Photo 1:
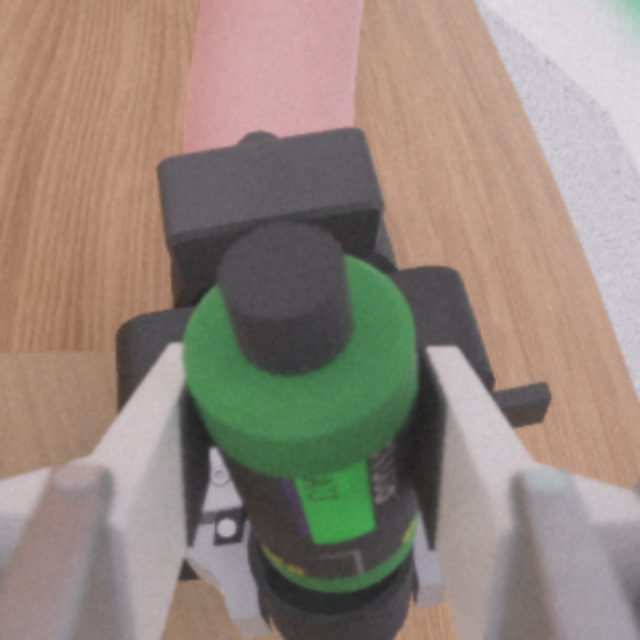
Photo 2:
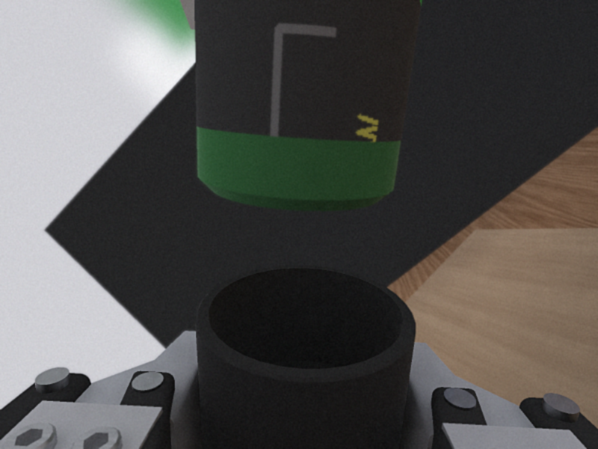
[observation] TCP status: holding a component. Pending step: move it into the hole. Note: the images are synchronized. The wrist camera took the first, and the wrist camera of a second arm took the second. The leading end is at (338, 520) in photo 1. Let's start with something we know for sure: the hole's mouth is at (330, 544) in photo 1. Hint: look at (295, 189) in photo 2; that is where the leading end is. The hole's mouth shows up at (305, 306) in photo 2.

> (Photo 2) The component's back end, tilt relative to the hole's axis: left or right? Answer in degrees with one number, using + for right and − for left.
2.0
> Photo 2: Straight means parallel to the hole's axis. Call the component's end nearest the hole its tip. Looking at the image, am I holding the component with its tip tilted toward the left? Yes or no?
Yes
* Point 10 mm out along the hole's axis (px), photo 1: (326, 527)
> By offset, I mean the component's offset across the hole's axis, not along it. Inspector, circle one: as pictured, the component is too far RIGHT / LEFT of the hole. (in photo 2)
Left
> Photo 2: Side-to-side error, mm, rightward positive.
-2.4 mm
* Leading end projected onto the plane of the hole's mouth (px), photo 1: (343, 556)
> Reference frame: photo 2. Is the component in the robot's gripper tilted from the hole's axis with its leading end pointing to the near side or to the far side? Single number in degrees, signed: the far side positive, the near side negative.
0.3
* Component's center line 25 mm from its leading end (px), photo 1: (325, 462)
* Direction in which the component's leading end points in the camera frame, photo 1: [0.12, 0.65, 0.75]
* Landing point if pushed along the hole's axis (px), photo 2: (292, 296)
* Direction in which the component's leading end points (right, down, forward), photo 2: [-0.07, 0.95, 0.30]
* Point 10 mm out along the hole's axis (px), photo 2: (307, 253)
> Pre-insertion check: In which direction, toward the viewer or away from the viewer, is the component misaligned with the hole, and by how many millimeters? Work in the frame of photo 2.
Away from the viewer, 3.5 mm
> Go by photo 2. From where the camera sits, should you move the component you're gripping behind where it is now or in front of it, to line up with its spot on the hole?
In front
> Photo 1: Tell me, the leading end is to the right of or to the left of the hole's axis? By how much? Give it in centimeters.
0.26 cm right
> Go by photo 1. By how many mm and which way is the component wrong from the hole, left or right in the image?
2.6 mm right
